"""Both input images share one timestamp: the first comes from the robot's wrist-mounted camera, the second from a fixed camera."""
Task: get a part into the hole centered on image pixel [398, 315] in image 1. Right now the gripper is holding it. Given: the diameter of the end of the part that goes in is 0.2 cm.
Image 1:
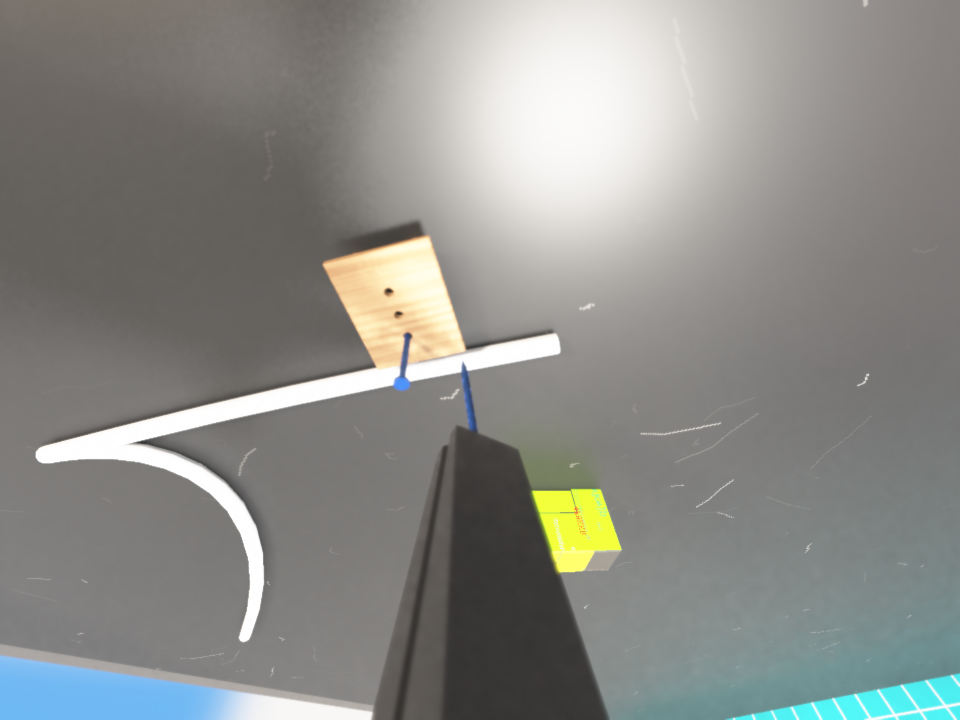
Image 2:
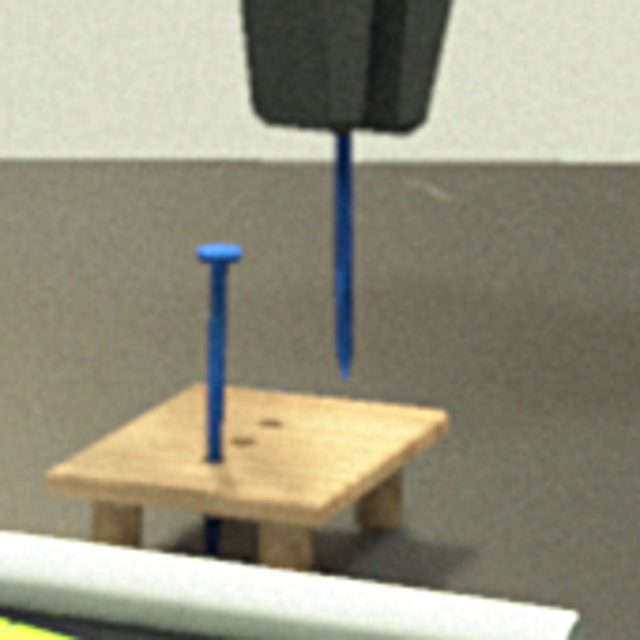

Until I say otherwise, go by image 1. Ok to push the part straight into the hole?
Not yet. Tilt the part's tail end 6 degrees left and 10 degrees towards the camera, pivoting on its leading end. Move the part 18.8 mm left and 6.2 mm towards the camera. Then push it straight in.
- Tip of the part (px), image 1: (462, 359)
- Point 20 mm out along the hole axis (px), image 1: (391, 357)
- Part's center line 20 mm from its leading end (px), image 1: (471, 419)
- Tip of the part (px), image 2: (344, 379)
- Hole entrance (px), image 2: (243, 441)
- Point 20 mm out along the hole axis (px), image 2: (248, 251)
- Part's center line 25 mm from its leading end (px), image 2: (342, 145)
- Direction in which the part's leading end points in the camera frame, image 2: [-0.03, 0.94, 0.34]
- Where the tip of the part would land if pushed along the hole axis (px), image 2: (341, 489)
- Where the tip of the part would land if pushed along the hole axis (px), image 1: (461, 337)
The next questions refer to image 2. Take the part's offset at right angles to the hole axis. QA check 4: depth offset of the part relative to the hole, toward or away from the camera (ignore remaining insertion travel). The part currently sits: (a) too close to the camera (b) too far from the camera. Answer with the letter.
a
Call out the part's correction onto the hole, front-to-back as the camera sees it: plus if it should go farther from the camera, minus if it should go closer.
+17.1 mm
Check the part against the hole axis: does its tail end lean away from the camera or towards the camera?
Towards
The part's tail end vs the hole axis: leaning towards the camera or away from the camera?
Towards
